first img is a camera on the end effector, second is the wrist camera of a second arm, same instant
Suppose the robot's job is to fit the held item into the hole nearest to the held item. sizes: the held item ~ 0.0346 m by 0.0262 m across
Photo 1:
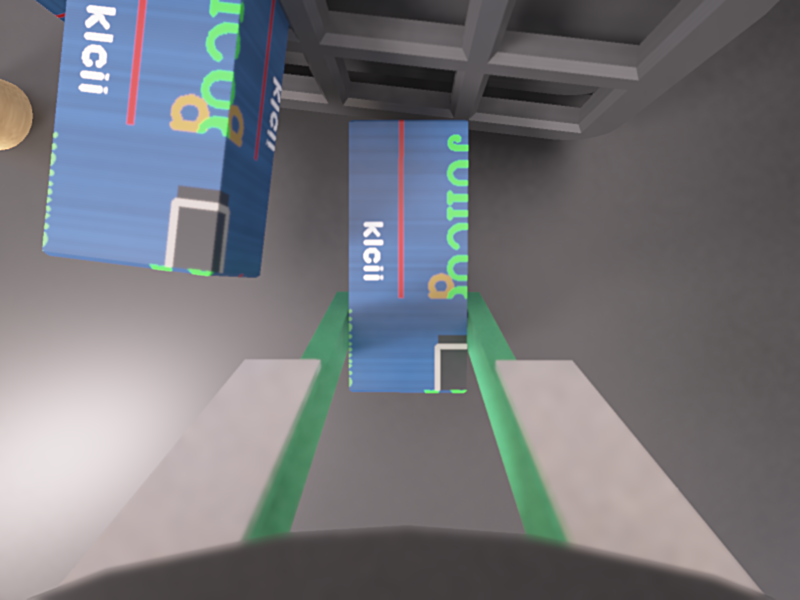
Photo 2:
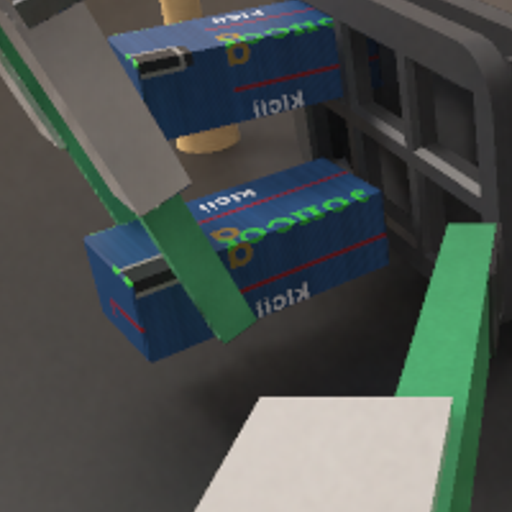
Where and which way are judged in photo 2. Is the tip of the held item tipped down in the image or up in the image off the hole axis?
up

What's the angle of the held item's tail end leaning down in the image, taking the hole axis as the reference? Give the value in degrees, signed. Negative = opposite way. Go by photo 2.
3

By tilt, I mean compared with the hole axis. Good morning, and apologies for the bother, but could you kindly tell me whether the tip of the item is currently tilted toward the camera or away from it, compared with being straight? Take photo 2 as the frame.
Away

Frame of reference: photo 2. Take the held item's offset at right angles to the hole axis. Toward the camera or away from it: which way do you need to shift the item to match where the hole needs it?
Away

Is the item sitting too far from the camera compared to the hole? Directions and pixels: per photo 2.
No

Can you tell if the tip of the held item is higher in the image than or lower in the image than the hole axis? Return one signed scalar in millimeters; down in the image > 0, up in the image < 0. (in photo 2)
5
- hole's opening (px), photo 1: (396, 90)
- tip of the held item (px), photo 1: (408, 135)
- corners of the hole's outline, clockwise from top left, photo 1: (332, 60), (457, 74), (448, 115), (347, 103)
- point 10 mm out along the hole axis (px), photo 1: (392, 122)
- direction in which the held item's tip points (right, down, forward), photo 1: [0.00, -1.00, -0.02]
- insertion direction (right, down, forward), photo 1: [0.12, -0.99, -0.03]
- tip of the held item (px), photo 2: (357, 209)
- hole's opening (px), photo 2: (384, 185)
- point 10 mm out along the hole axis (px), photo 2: (356, 194)
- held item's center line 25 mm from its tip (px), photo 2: (289, 234)
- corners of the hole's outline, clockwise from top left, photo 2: (356, 132), (404, 166), (412, 241), (365, 203)
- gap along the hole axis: 13 mm
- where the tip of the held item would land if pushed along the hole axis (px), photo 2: (392, 198)
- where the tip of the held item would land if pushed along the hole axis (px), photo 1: (413, 96)

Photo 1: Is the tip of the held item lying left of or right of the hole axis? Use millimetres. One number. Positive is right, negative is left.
6

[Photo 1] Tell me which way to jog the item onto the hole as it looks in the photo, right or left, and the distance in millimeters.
Left, 6 millimeters

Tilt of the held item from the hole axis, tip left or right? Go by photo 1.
left

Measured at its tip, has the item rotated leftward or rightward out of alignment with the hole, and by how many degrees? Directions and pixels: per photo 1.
Leftward, 7°

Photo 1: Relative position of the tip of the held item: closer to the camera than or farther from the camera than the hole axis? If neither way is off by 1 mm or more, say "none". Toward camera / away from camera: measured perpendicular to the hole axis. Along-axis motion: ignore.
farther
